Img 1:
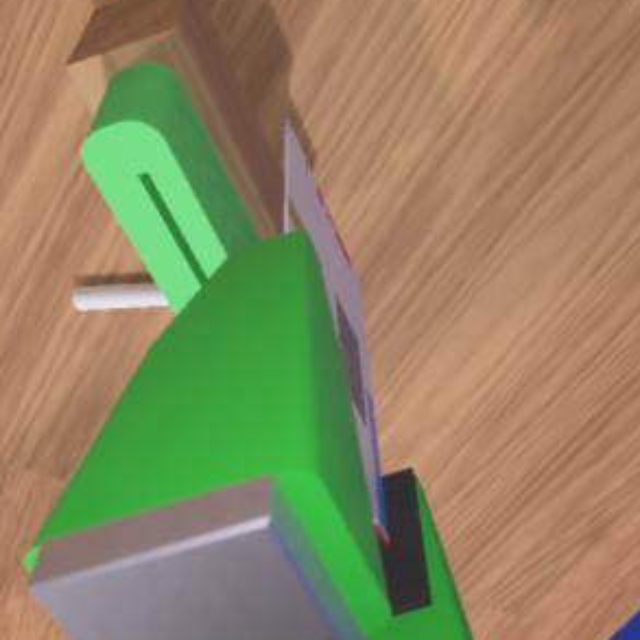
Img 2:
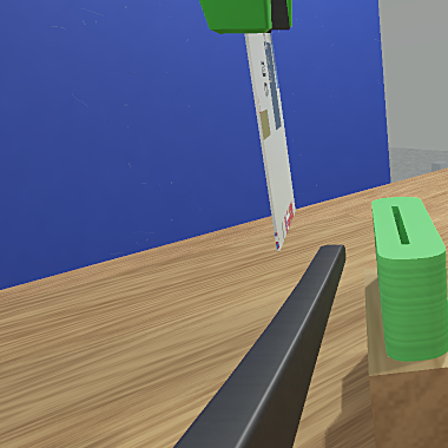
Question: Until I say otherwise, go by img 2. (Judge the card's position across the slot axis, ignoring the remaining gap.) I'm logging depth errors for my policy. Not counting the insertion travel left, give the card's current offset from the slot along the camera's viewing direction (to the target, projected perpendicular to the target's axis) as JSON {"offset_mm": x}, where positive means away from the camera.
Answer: {"offset_mm": -1.4}
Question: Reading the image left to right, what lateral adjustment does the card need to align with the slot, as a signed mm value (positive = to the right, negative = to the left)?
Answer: +40.6 mm
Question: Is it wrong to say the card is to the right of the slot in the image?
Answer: Yes
